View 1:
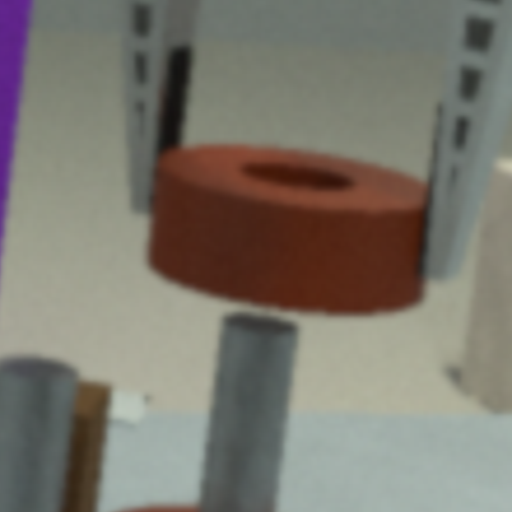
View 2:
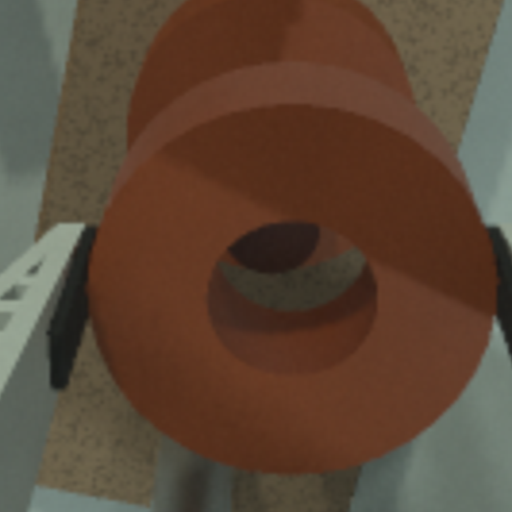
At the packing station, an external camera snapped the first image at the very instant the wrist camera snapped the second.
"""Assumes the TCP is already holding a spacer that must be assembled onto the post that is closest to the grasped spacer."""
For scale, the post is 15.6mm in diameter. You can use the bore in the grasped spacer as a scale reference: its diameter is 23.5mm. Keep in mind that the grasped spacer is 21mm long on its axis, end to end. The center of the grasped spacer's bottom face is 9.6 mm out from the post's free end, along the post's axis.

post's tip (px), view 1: (260,323)
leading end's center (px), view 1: (284,278)
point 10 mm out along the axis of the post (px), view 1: (266,274)
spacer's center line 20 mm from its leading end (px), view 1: (296,179)
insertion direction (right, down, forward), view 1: [-0.12, 0.99, 0.07]
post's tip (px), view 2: (271,229)
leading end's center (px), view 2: (291,241)
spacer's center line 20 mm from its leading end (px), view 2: (292,298)
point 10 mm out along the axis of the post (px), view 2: (270,254)
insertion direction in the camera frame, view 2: [0.00, -0.38, 0.93]
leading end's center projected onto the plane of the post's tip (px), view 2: (290,217)
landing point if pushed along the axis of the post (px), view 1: (278,324)
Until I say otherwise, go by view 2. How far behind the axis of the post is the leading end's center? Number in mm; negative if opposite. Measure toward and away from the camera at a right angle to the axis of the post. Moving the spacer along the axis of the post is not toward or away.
-2.0
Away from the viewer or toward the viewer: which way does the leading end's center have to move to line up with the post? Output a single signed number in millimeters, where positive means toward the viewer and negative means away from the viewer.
-2.0
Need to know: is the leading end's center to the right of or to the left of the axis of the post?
right
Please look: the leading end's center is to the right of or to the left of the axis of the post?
right
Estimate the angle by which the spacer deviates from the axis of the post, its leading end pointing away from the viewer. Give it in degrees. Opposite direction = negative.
-0.3
